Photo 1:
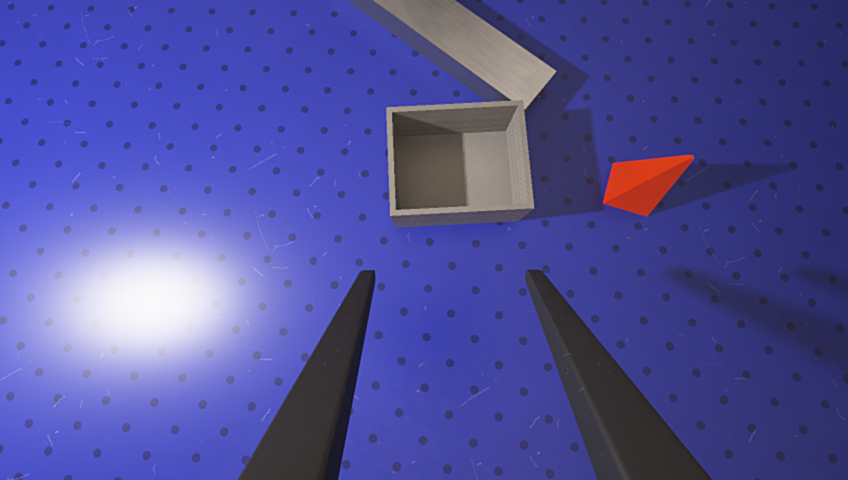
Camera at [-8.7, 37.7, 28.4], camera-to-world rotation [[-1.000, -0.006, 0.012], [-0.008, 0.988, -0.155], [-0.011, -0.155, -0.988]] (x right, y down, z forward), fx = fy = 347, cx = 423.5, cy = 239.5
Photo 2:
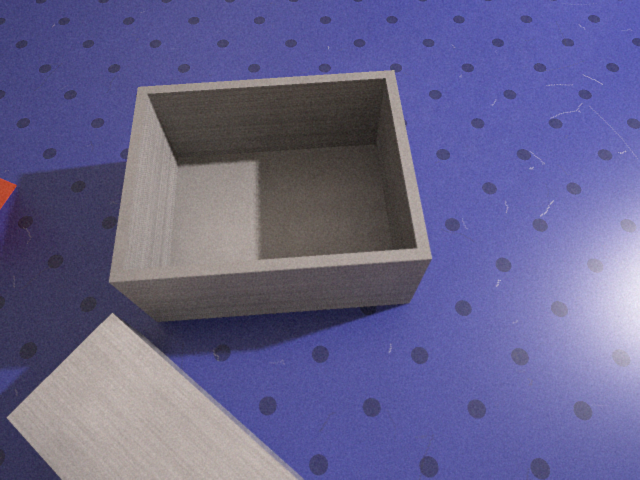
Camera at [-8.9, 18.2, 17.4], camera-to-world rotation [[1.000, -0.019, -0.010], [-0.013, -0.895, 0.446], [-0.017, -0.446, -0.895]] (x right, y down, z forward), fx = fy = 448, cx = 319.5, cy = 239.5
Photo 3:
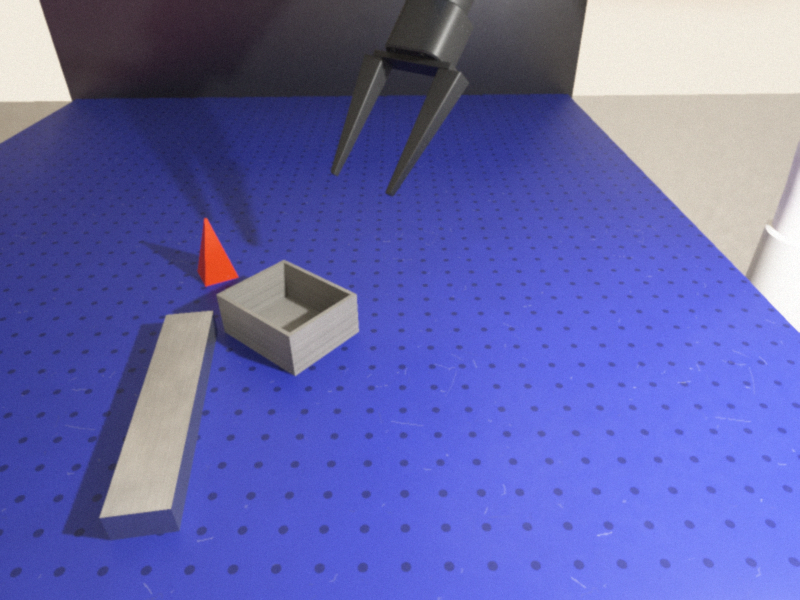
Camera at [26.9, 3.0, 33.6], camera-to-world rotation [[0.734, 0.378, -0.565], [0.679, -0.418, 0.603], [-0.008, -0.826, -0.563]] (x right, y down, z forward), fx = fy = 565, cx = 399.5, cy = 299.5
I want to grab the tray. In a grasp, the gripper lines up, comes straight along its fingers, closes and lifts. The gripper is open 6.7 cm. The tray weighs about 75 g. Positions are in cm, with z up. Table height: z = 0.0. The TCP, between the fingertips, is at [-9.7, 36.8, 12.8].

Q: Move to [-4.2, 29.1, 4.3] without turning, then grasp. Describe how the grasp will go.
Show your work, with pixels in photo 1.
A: Open fingertips: [319, 173] and [412, 173]
Their height above the table: 4.3 cm
Way in: clear.
The fingers overlap it by 0.4 cm from their tips.
Width at the pads: 0.3 cm
Once gripped, the pads press on it head-on.
Weight: about 75 g
Center of mass: [455, 169]
The pads can hold that.
Answer: It's held firmly, and lifts cleanly.

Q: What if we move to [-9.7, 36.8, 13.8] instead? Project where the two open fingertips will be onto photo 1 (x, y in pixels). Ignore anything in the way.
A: [371, 274] and [532, 273]

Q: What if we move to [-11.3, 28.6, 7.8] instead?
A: [416, 147] and [523, 147]
